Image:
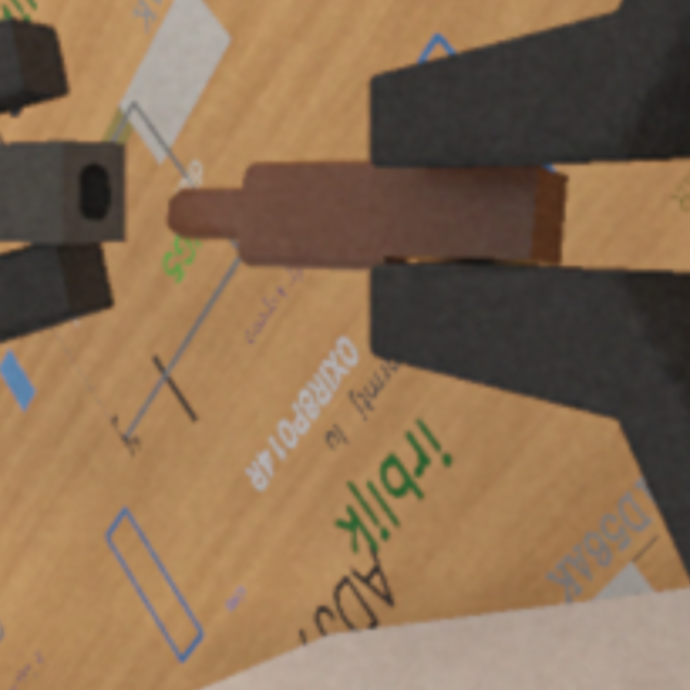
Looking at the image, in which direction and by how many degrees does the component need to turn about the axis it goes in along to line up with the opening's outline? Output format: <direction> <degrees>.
counterclockwise 8.1

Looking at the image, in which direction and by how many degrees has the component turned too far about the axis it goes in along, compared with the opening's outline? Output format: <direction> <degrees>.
clockwise 8.1

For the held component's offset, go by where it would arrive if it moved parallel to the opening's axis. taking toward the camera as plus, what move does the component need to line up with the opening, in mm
+0.8 mm

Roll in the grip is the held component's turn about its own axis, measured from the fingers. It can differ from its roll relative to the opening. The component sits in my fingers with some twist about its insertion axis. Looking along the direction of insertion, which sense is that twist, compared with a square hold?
Clockwise

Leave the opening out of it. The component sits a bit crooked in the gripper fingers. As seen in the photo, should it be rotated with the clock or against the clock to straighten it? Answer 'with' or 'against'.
against

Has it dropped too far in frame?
Yes

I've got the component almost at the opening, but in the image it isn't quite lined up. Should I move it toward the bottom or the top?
top

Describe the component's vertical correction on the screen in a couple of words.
Move it up
